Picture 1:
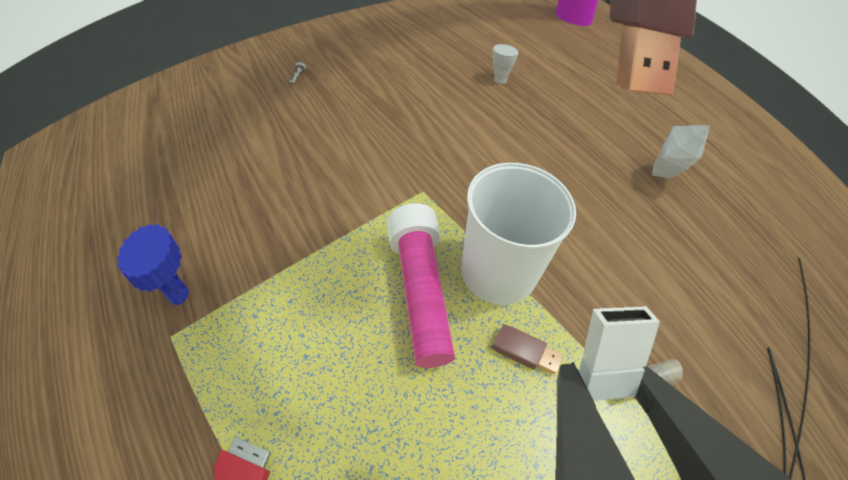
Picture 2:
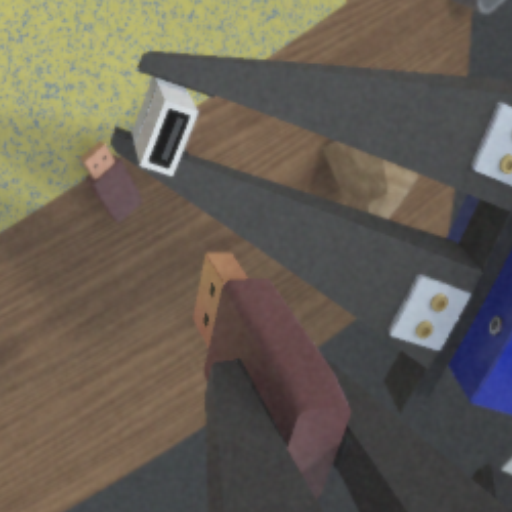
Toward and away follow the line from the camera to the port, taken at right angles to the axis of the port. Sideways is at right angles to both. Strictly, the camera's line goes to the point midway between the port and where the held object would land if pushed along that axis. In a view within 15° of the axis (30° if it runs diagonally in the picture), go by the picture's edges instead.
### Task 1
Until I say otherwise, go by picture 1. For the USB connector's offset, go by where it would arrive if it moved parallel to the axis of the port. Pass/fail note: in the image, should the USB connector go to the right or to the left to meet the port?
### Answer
To the right
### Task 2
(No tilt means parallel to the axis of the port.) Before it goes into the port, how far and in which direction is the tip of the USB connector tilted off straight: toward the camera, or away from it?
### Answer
8° away from the camera
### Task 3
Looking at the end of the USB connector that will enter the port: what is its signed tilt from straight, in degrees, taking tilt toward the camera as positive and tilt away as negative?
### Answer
-8°
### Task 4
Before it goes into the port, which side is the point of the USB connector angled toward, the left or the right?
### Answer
It's angled toward the left.
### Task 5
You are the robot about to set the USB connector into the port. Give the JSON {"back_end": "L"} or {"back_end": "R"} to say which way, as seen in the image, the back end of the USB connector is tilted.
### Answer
{"back_end": "R"}
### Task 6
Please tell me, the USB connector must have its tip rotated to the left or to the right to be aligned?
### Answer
To the right.
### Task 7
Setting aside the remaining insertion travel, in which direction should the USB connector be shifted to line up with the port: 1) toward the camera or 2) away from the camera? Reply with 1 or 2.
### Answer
2
